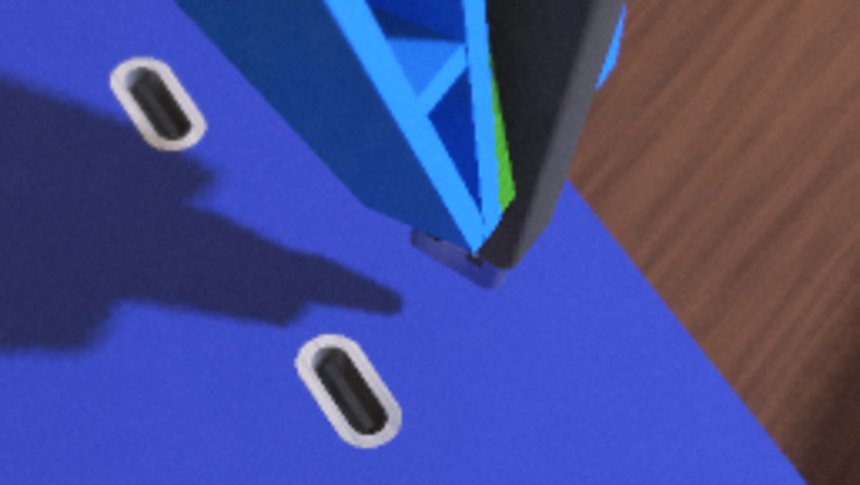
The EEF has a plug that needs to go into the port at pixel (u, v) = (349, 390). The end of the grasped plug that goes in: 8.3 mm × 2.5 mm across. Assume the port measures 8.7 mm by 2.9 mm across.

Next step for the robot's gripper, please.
Tilt the plug's tail end 4° left and 3° to the far side, pivoting on its tip. Twist it 27° clockwise, as seen from its tail end. Shift the plug 7.4 mm left and 8.3 mm to the near side. Then push it straight in.
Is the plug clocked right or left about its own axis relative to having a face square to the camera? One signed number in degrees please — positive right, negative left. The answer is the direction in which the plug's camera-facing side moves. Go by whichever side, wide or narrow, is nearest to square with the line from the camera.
-20
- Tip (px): [457, 258]
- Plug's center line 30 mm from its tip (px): [522, 18]
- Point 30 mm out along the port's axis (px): [357, 148]
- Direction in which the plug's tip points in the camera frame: [-0.30, 0.57, 0.76]
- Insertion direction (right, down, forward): [-0.22, 0.62, 0.75]
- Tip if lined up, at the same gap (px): [350, 345]
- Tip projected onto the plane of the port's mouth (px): [451, 304]
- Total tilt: 6°
